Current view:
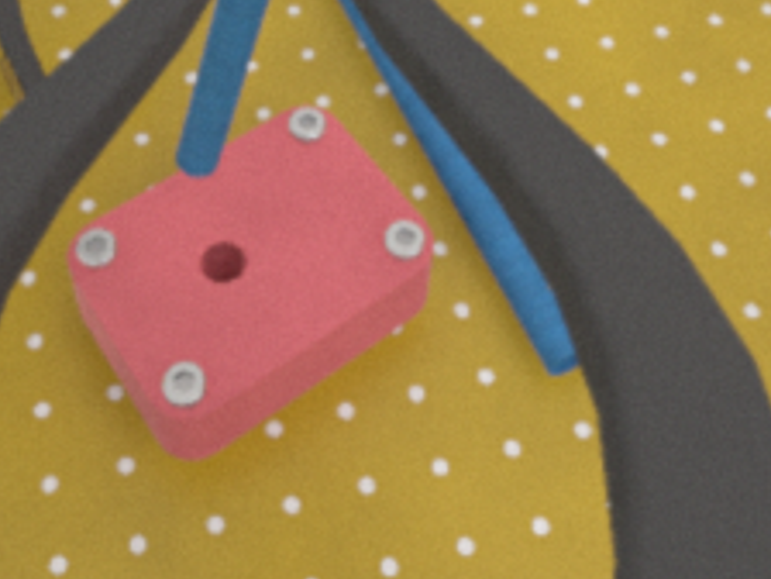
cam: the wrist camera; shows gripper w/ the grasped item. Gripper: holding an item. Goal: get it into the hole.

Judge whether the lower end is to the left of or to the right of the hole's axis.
Left
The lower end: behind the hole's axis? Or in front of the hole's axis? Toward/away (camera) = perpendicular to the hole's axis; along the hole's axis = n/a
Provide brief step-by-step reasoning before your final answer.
Lower end at (197,159), hole at (222,260)
Gap along the axis ≈ 13.1 mm
Pushed straight in, it lands at (202,202)
Its miss has a component of 60.4 px away from the viewer
Scale that way ≈ 5.28 px/mm
Offset = 60.4 / 5.28 = 11.4 mm
Final answer: Behind
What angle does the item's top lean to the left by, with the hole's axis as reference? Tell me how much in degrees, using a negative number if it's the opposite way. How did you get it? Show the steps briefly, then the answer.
Lower end at (197,159)
30 mm back along its center line: (229,46)
If it were straight, that would be at (185,44)
The difference has a component of 44.2 px to the right
At about 6.75 px/mm, that's 44.2 / 6.75 = 6.5 mm
Its top leans asin(6.5 / 30) = 13° that way, so its lower end points to the left
Final answer: -13
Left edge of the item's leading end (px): (175,158)
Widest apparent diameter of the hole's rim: 46 px
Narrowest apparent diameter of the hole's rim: 41 px
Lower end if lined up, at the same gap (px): (218,218)
